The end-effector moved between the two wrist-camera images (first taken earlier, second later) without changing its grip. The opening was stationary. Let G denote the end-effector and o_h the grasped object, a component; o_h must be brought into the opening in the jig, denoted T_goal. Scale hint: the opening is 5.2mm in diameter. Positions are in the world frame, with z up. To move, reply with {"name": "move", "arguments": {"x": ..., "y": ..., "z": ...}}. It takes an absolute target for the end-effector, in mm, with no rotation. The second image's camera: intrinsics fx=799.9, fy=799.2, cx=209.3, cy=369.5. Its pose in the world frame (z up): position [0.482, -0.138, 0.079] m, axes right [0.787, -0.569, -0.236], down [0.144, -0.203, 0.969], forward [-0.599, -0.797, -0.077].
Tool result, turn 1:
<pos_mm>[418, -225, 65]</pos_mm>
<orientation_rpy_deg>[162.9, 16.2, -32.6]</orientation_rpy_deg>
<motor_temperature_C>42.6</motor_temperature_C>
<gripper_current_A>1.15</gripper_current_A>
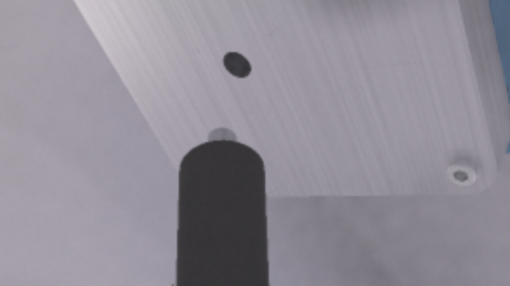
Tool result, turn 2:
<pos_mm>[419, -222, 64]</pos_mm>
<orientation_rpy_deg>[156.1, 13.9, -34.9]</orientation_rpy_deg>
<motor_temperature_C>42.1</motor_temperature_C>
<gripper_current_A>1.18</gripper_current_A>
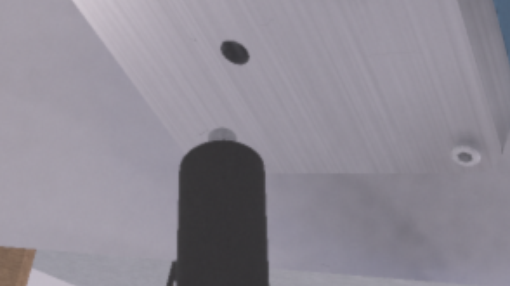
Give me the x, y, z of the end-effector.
[419, -222, 64]

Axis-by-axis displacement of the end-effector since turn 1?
[1, 3, -1]
